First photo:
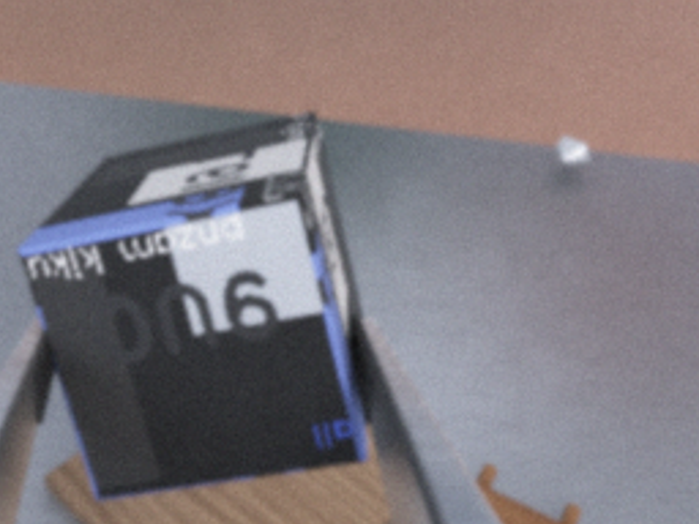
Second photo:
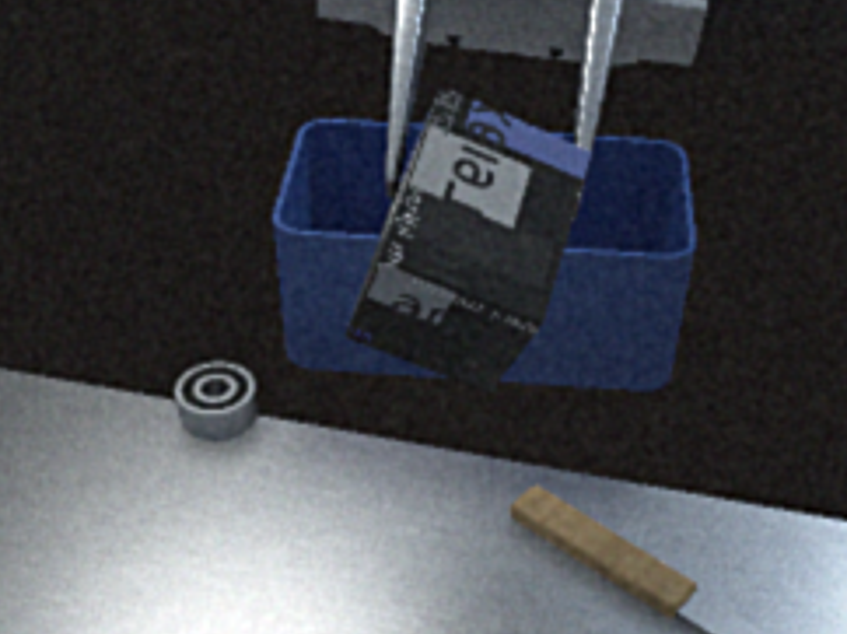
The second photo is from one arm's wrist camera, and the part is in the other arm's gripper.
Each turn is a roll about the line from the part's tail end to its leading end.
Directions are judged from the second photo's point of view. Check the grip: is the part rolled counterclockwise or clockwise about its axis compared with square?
clockwise
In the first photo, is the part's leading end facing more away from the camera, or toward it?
away
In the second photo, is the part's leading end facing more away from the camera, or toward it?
toward
